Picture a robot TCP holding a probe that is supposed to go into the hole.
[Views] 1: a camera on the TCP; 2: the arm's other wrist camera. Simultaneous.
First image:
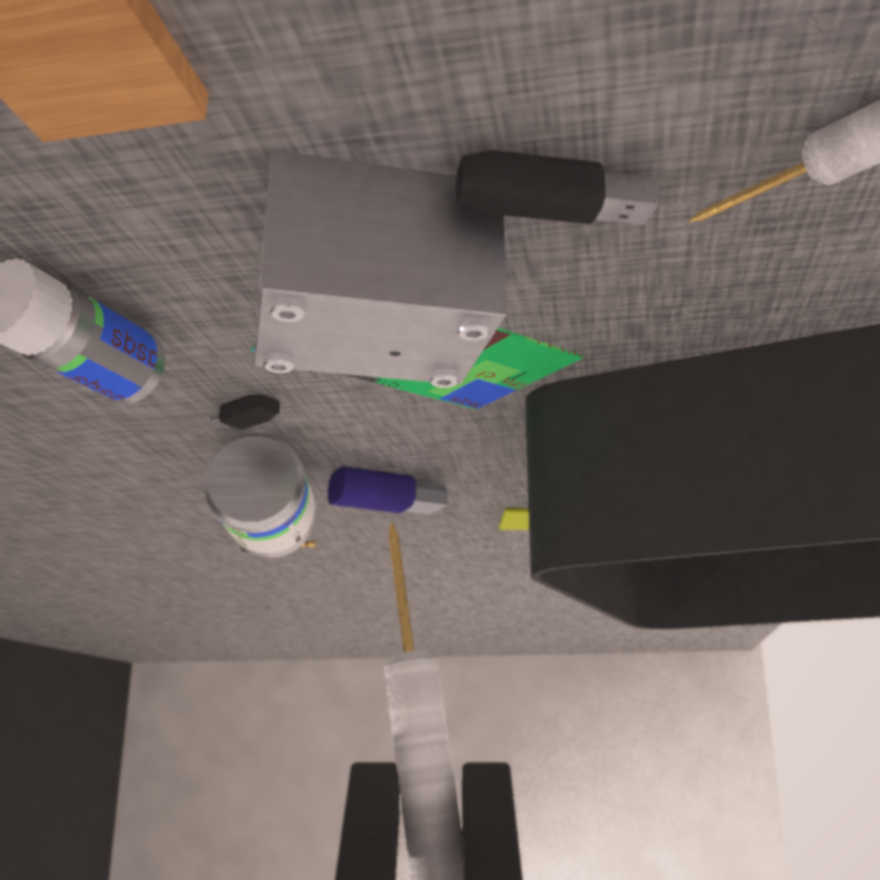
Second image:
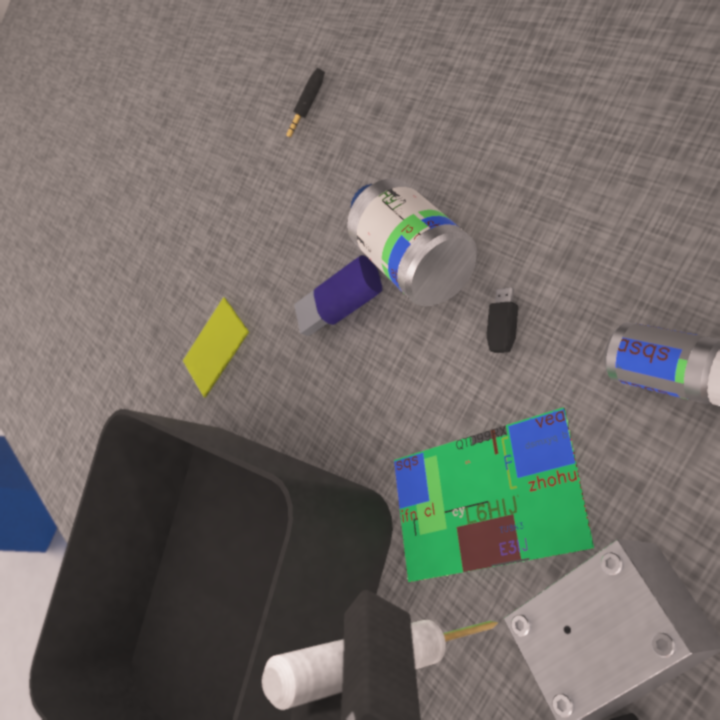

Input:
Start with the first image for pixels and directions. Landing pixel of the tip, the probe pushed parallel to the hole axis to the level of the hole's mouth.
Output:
x=394, y=360
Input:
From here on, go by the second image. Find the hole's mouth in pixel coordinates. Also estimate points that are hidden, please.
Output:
x=567, y=629
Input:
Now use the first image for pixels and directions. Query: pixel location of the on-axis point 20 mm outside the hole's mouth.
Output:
x=393, y=438
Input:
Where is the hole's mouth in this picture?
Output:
x=394, y=353
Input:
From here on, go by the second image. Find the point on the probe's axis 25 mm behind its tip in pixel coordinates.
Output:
x=441, y=638
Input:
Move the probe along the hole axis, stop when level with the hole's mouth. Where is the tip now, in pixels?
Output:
x=559, y=619
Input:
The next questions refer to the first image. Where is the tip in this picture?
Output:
x=391, y=522
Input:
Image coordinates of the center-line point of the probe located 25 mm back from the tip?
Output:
x=407, y=639
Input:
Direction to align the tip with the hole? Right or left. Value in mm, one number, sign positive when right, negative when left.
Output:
0.1
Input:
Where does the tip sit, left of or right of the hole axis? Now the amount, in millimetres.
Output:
Left, 0.1 mm
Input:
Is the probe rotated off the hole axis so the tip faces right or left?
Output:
Left
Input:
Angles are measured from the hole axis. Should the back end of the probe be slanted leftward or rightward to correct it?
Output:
It should be slanted leftward.
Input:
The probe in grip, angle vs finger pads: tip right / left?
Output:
Left
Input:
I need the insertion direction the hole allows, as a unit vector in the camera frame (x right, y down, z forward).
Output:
[0.00, -0.94, 0.33]
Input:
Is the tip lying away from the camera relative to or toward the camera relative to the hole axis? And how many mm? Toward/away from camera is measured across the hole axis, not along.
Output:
Away, 3.9 mm
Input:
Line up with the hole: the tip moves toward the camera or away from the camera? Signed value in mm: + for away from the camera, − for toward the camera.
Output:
-3.9
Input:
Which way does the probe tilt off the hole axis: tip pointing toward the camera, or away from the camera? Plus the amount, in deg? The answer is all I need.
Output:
Away, 3°
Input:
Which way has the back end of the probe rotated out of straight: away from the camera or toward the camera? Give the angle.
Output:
Toward the camera, 3°
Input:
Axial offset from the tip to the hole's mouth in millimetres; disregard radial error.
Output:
37.5 mm
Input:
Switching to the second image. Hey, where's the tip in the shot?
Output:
x=497, y=622
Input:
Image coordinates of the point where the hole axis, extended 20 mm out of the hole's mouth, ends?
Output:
x=536, y=632
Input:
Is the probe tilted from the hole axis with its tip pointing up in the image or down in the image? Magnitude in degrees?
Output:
Up, 7°
